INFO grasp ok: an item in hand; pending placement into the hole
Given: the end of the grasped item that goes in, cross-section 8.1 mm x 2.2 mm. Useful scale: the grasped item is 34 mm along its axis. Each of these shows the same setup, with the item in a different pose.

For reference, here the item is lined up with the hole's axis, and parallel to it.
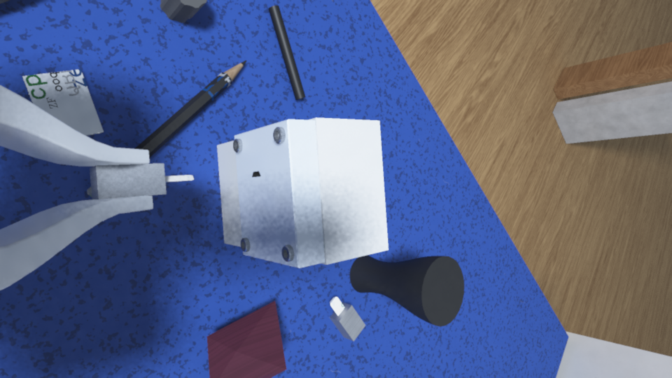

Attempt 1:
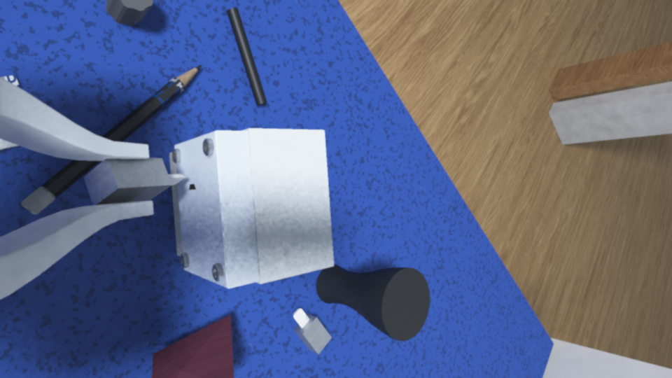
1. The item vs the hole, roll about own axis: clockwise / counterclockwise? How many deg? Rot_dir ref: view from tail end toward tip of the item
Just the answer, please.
22 degrees counterclockwise
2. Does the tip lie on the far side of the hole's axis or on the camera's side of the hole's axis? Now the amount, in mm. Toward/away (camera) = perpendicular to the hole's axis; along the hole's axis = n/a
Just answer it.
0.1 mm to the camera's side
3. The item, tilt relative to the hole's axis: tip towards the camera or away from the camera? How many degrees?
25 degrees away
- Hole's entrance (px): [192, 186]
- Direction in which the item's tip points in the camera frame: [0.46, -0.05, 0.89]
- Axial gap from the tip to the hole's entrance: 5.0 mm

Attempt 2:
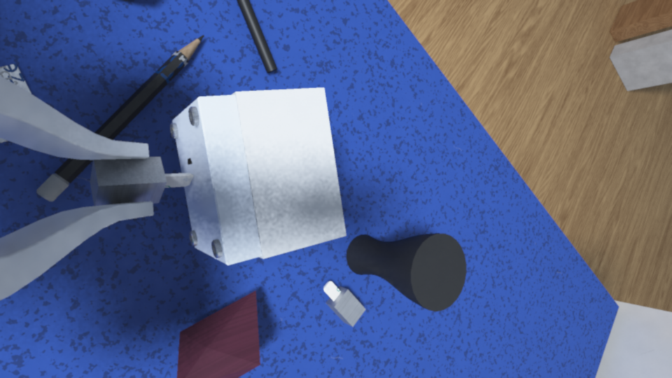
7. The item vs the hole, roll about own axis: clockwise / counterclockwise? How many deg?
31 degrees counterclockwise
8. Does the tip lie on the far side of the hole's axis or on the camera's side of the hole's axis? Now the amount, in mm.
0.3 mm to the camera's side
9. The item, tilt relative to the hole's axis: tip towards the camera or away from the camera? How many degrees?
7 degrees away
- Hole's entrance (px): [189, 161]
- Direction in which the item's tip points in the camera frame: [0.78, -0.07, 0.62]
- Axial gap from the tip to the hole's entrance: 0.6 mm

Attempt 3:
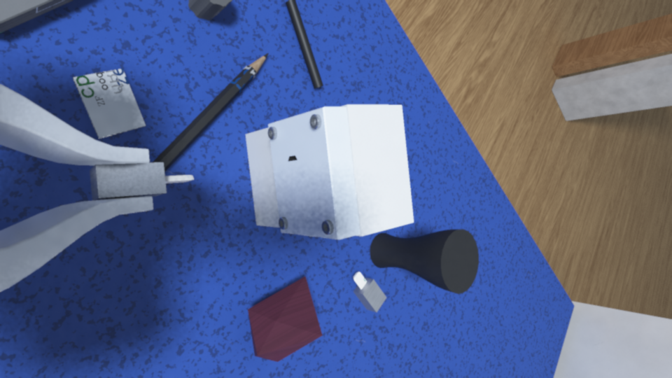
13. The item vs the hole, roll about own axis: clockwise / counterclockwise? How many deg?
4 degrees counterclockwise
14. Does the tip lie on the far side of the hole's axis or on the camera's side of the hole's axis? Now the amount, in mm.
5.3 mm to the camera's side
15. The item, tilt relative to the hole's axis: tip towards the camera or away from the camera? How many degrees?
0 degrees
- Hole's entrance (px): [292, 158]
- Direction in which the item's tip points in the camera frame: [0.78, -0.07, 0.62]
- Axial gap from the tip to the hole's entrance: 52.0 mm

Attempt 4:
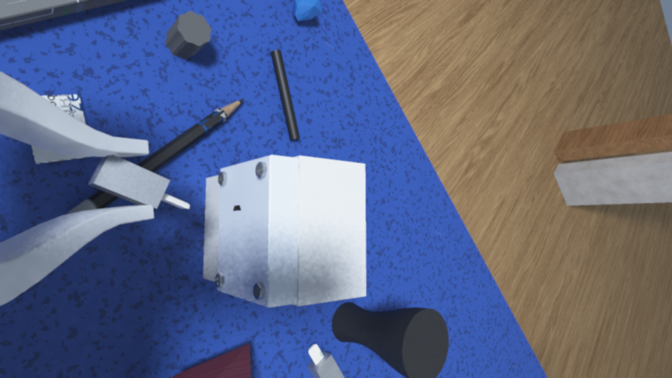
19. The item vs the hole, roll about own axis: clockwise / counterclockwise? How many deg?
3 degrees clockwise
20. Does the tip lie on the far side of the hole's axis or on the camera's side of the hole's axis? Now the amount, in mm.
4.4 mm to the camera's side
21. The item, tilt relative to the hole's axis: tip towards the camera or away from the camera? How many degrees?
0 degrees
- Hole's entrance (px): [237, 208]
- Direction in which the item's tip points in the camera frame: [0.72, 0.42, 0.55]
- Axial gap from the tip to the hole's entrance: 23.2 mm

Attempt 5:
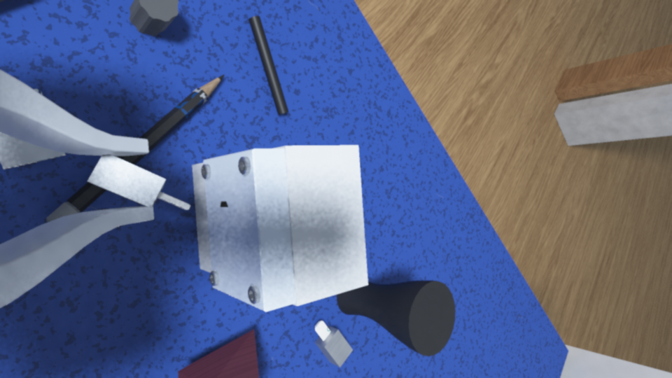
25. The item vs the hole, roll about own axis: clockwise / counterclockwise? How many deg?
0 degrees
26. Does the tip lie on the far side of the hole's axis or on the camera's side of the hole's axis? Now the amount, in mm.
1.3 mm to the camera's side
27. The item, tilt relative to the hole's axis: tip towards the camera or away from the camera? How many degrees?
15 degrees towards
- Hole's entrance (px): [223, 204]
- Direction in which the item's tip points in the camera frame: [0.84, 0.43, 0.32]
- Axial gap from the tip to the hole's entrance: 14.6 mm

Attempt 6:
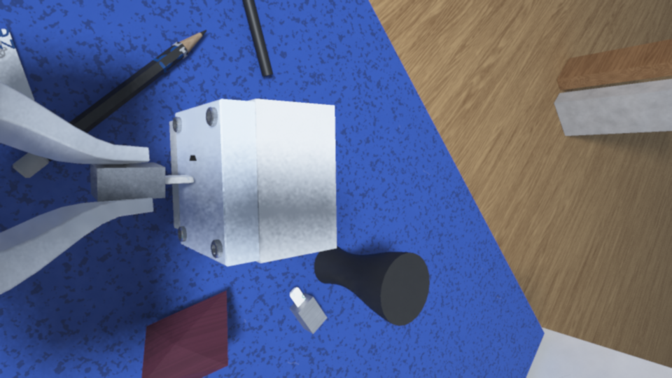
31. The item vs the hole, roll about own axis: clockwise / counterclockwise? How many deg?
6 degrees clockwise
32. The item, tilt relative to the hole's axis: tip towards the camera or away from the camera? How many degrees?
0 degrees
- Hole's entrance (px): [192, 158]
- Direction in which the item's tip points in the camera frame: [0.79, -0.05, 0.62]
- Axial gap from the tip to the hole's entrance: 1.2 mm

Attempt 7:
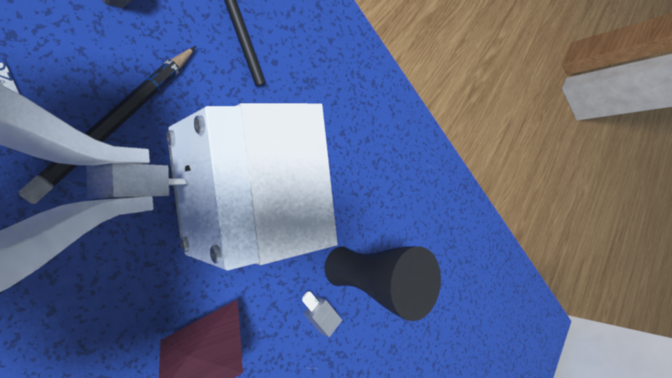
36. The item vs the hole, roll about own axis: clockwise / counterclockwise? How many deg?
0 degrees
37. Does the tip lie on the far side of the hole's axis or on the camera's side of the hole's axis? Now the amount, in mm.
3.5 mm to the far side
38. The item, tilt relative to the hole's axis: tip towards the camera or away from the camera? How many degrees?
25 degrees away
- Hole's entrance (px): [187, 168]
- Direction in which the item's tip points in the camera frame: [0.49, 0.00, 0.87]
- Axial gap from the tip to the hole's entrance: 2.3 mm
